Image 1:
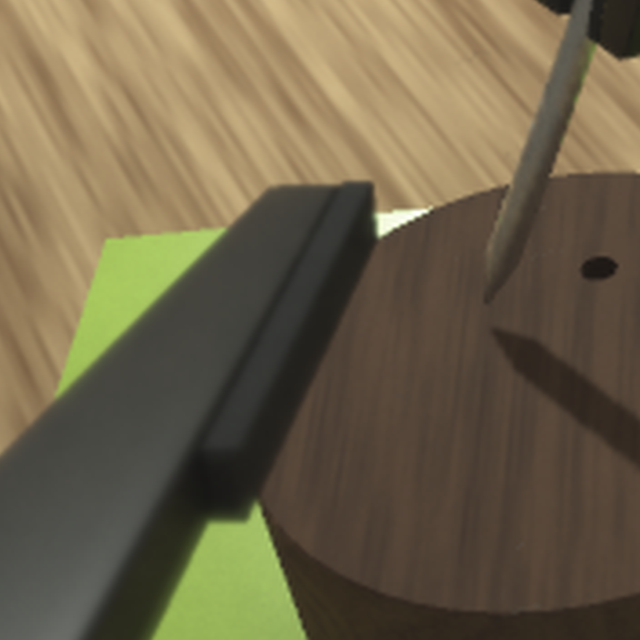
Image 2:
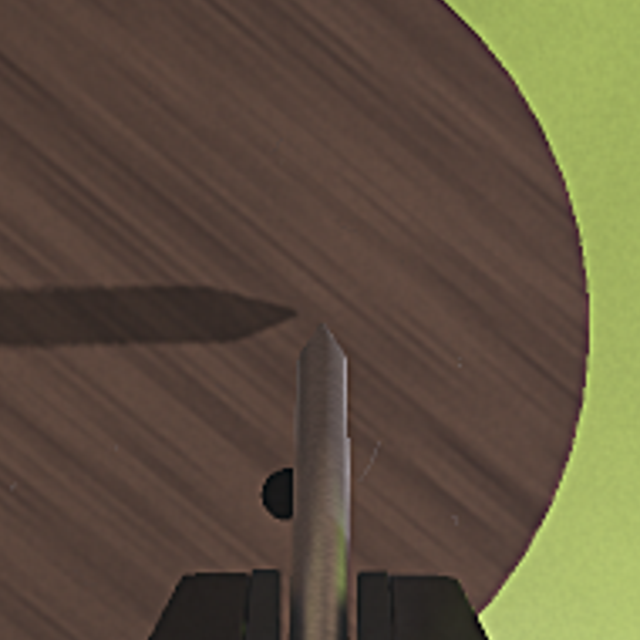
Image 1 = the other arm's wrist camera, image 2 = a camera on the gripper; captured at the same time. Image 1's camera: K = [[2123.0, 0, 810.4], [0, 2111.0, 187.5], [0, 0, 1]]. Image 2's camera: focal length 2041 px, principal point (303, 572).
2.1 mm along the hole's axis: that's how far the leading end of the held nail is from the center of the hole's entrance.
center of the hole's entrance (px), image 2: (288, 494)
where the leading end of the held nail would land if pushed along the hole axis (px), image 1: (489, 316)
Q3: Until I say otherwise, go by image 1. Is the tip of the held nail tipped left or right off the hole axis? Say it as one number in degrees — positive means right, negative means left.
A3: -29
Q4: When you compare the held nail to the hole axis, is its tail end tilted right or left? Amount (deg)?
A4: right, 29°
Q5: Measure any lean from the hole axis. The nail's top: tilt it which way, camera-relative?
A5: Toward the camera.
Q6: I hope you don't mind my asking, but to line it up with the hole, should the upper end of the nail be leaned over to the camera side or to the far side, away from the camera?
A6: Camera side
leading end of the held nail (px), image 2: (322, 325)
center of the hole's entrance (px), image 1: (598, 268)
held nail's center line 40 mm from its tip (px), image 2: (319, 603)
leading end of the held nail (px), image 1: (486, 303)
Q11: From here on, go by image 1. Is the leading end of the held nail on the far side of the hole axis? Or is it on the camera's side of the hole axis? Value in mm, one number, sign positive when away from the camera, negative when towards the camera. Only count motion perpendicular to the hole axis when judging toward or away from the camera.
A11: -4.7
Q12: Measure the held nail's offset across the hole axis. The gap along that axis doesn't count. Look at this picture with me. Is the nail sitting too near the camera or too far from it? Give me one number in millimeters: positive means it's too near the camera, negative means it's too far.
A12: +4.7 mm
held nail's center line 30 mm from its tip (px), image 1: (561, 92)
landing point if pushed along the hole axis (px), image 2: (320, 326)
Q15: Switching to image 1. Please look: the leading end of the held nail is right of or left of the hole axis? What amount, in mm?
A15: left, 14.8 mm
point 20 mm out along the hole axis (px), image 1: (575, 147)
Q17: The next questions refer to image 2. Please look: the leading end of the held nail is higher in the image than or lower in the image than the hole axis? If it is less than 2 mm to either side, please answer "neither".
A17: higher
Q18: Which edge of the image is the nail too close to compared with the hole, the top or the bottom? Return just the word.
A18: top
